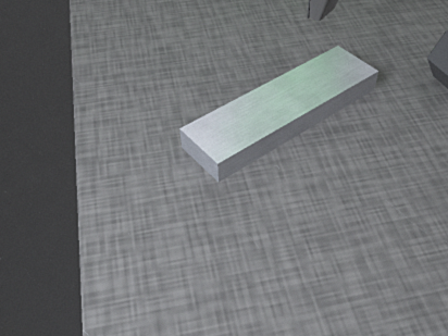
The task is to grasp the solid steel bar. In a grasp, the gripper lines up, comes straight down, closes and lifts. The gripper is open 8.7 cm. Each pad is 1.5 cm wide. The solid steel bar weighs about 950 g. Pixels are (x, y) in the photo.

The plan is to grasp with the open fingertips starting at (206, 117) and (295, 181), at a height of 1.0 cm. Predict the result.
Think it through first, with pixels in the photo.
Way in: clear.
The fingers overlap it by 0.9 cm from their tips.
Width at the pads: 4.3 cm
Once gripped, the pads press on it head-on.
Weight: about 950 g
Center of mass: (283, 107), 4.9 cm horizontally from the middle of where it's gripped
That's more twist than the pads can resist.
Answer: It swings in the fingers, since they grip too far from its center of mass.
